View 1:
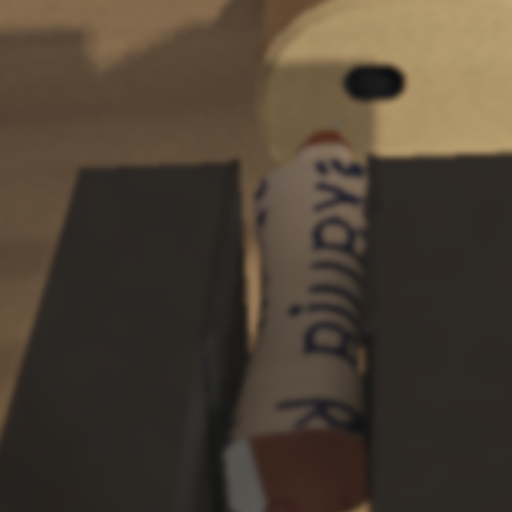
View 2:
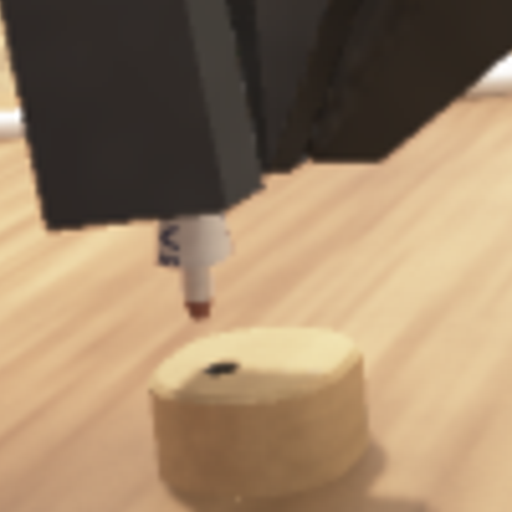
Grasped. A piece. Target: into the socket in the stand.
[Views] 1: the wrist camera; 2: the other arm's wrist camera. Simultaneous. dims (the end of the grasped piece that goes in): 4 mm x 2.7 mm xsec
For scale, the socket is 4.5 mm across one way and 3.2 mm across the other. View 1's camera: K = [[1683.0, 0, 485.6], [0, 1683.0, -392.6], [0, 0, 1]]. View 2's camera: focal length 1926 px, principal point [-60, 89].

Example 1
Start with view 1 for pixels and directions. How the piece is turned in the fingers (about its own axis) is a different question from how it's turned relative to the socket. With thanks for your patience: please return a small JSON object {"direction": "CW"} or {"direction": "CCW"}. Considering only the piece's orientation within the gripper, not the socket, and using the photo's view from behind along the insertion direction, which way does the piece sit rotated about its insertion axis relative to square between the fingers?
{"direction": "CCW"}
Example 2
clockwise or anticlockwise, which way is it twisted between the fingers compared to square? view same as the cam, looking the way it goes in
anticlockwise
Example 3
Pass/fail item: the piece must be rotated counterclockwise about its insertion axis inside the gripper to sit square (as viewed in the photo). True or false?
False
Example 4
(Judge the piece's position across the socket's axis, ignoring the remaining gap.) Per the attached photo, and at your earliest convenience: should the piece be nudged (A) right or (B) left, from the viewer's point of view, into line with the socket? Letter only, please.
A
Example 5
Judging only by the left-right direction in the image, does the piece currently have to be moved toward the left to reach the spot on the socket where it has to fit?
No
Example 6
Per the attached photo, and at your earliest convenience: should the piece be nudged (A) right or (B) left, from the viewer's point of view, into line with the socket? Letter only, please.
A
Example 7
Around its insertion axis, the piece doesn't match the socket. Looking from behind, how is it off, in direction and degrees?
Counter-clockwise by 8°
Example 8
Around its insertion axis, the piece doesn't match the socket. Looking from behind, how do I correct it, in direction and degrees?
Clockwise by 8°
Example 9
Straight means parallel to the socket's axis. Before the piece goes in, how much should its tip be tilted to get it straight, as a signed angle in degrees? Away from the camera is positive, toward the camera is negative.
+2°
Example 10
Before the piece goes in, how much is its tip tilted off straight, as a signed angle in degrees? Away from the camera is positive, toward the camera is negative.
-2°
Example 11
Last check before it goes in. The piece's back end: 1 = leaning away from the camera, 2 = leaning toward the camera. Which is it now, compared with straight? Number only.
1
